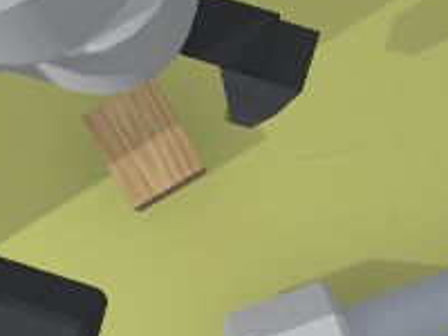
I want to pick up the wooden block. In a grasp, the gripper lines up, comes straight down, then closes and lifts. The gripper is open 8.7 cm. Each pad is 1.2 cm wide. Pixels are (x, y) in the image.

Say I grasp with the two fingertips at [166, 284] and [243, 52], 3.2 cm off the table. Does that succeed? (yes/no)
no
